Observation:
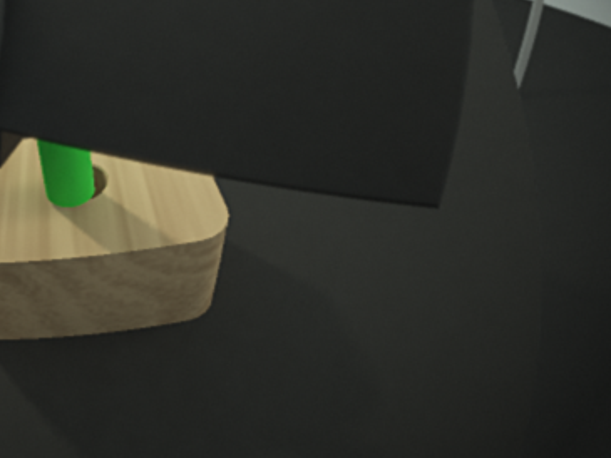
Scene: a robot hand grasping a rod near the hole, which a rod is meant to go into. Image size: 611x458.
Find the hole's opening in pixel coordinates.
(78, 180)
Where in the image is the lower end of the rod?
(70, 193)
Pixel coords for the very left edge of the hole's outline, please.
(50, 184)
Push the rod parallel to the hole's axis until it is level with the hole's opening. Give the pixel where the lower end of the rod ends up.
(70, 194)
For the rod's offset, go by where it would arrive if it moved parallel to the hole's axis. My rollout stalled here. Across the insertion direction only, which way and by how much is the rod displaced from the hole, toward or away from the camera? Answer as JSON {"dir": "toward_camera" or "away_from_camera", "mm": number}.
{"dir": "toward_camera", "mm": 5.7}
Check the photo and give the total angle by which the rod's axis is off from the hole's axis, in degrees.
0°
